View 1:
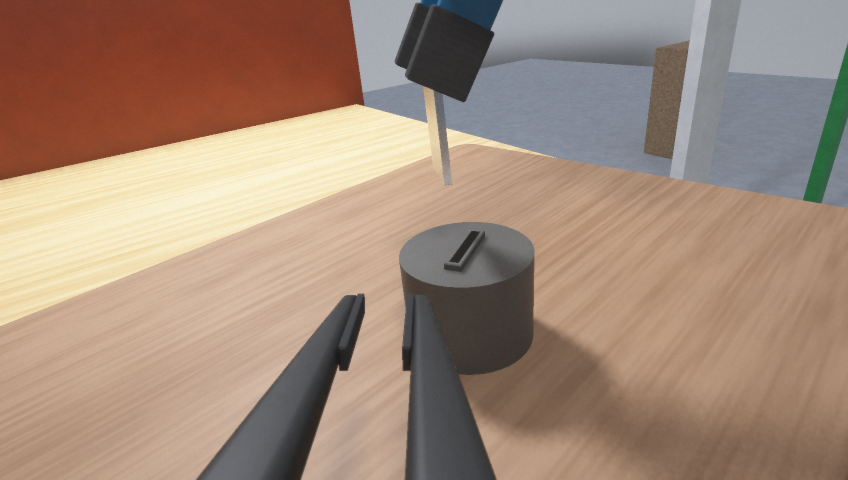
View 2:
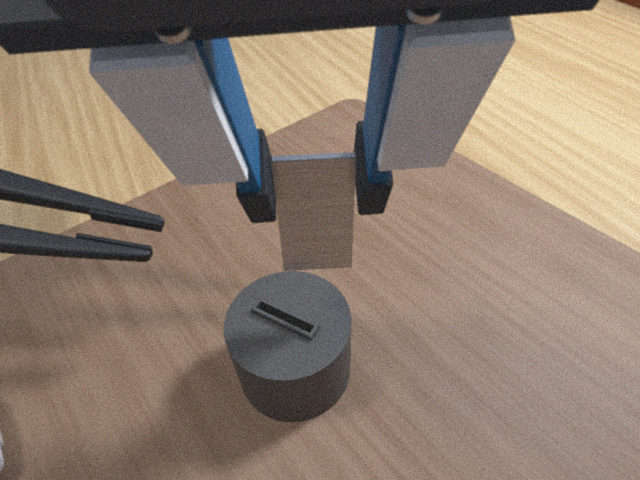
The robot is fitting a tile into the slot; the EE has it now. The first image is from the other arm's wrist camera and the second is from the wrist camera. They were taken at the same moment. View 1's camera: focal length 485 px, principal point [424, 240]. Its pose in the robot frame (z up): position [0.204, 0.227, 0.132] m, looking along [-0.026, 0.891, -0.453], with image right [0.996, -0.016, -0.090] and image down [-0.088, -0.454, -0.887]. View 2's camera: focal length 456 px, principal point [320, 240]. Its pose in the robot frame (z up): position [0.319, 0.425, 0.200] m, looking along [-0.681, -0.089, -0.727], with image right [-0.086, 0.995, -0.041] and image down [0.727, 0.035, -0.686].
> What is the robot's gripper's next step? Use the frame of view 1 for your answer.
Swing the tile's upper end 2 deg right, pivoting on its lower end. Twist it 32 deg clockwise, as seen from its upper end. Move the tile 7.2 mm right and 13.9 mm to the near side. Then push it straight in.
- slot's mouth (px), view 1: [465, 245]
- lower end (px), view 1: [442, 174]
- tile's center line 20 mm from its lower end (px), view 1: [436, 124]
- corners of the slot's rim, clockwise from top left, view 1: [471, 230], [480, 231], [458, 263], [448, 261]
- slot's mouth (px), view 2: [284, 316]
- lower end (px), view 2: [317, 266]
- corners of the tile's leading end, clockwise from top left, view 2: [283, 265], [350, 262], [351, 267], [283, 271]
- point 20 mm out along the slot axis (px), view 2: [279, 286]
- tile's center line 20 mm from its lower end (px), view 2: [316, 228]
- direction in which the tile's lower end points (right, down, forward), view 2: [0.02, 0.71, 0.70]
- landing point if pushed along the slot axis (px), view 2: [320, 304]
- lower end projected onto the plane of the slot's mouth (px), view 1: [446, 231]
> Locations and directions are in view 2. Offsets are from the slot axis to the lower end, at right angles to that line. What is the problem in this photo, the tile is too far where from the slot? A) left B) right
B
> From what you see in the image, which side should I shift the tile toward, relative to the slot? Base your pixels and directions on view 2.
The left
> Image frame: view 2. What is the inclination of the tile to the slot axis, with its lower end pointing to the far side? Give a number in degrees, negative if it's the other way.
-2
